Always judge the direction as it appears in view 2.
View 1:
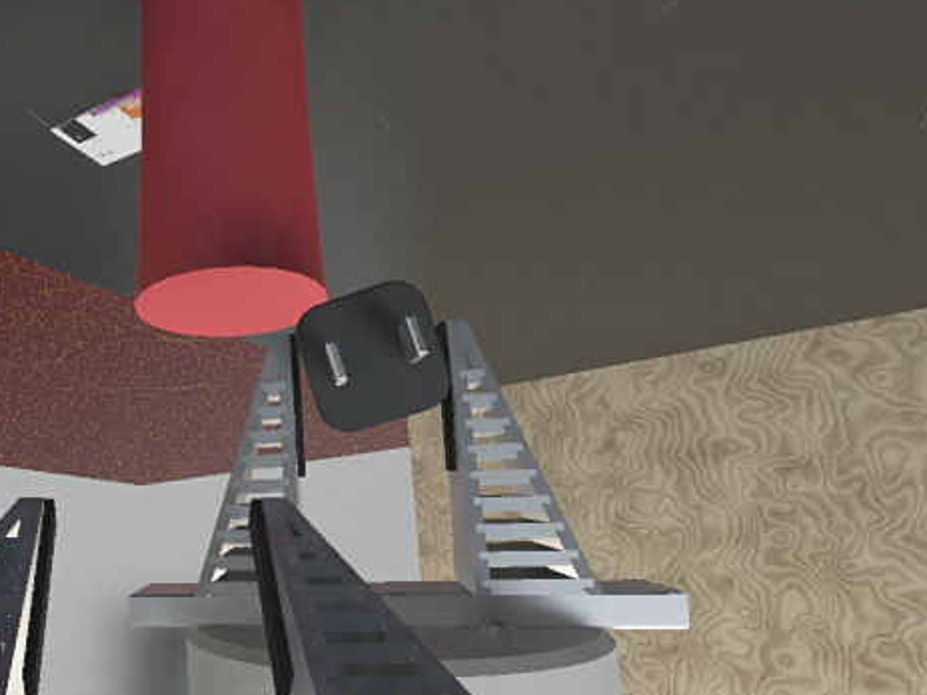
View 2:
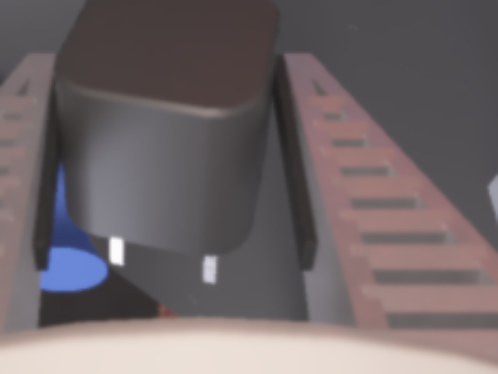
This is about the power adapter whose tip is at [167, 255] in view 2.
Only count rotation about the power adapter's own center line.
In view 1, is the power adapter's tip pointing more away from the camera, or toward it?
toward
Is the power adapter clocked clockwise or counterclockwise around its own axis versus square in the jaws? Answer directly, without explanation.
clockwise
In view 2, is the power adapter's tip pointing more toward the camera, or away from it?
away
